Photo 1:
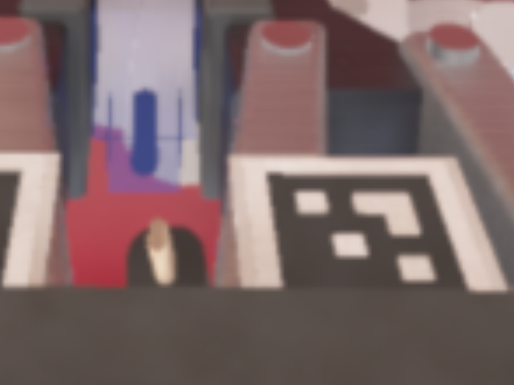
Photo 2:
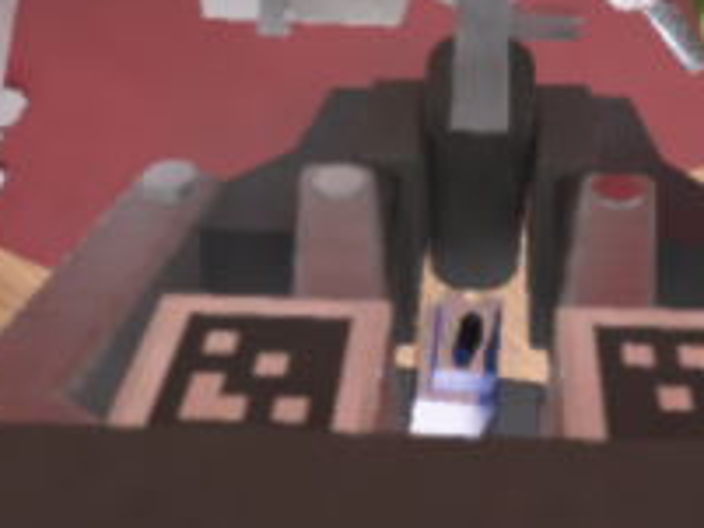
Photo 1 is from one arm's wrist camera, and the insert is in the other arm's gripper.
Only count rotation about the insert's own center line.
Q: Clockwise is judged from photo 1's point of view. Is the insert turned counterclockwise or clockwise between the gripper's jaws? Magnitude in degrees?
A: 0 degrees
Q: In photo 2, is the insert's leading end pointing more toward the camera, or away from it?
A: Away
